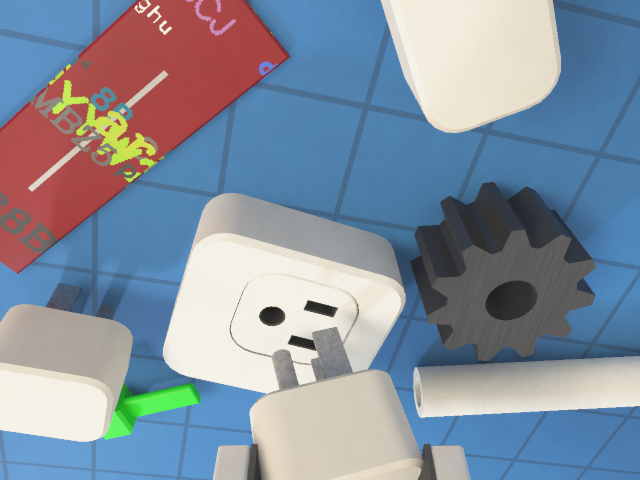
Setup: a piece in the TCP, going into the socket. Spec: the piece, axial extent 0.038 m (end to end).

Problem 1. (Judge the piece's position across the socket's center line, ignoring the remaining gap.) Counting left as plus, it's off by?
-2 mm
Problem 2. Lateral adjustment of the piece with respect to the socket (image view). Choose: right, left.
Left
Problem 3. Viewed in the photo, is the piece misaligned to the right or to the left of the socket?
Right
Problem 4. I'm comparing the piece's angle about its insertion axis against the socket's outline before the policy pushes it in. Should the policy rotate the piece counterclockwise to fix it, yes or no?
No.
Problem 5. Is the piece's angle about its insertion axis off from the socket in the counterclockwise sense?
Yes.
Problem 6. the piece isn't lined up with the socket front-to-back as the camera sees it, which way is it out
back, away from the camera
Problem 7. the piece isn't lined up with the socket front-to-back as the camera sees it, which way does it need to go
forward, toward the camera
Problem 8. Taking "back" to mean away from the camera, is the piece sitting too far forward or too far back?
too far back
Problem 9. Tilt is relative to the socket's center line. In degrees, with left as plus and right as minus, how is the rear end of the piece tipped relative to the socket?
-13°
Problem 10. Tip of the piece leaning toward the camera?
Yes
